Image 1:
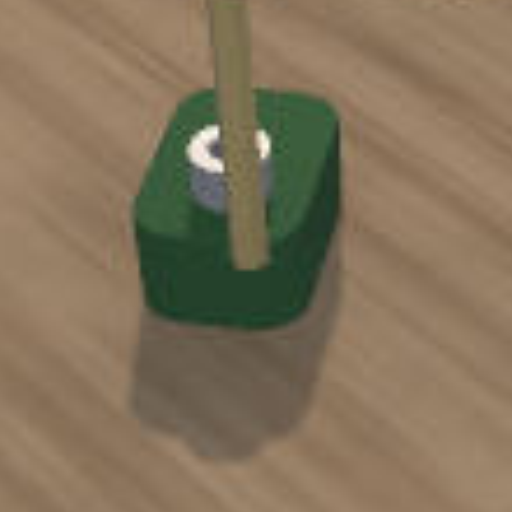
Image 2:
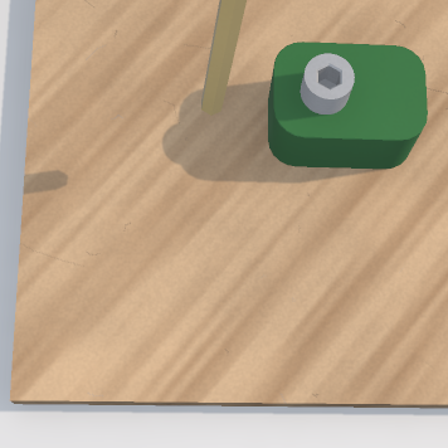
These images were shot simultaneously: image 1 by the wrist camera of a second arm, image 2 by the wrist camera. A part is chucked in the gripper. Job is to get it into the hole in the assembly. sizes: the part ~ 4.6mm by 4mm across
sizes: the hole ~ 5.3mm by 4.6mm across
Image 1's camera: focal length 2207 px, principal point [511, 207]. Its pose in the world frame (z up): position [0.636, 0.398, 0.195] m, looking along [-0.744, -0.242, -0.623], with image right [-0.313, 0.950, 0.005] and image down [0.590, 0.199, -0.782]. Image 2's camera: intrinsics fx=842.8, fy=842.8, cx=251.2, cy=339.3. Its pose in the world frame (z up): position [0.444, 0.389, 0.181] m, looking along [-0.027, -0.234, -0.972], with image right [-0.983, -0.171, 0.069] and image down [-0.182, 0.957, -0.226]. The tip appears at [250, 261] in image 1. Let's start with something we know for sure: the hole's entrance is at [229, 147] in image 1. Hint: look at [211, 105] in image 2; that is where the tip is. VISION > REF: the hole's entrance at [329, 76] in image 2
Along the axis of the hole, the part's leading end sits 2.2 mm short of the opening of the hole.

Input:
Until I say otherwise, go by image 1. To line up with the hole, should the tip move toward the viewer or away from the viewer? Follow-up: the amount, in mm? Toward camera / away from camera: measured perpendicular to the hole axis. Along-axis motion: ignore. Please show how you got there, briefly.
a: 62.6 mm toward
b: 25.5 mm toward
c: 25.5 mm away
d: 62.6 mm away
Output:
Image 1: tip at [250, 261], hole at [229, 147]
Image 2: tip at [211, 105], hole at [329, 76]
Let g be the gap along the axis, d the offset away from image 1's camera, and s the offset to the right in image 1
s ≈ 1.3 mm
In image 1 it looks -13.5 mm out along the axis: 0.8 g + 0.6 d = -13.5
In image 2 it looks -20.7 mm across the axis (right is positive): 0.84 d + 0.55 s = -20.7
Solving: g = 2.2 mm, d = -25.5 mm
Answer: c
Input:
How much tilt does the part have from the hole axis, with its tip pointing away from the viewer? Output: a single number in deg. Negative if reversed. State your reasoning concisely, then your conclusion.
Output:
If it were straight, the part would be seen about 50° from end-on
It's seen about 55° from end-on
Its top leans 55 - 50 = 5° away from the viewer, so its tip points toward the viewer
Answer: -5
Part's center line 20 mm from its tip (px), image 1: [237, 115]
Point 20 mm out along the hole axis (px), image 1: [217, 15]
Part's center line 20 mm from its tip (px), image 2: [223, 47]
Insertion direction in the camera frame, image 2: [-0.07, 0.23, 0.97]
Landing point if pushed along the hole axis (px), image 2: [211, 111]
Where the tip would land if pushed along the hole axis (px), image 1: [251, 275]
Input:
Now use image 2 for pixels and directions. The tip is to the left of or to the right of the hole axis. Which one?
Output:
Left
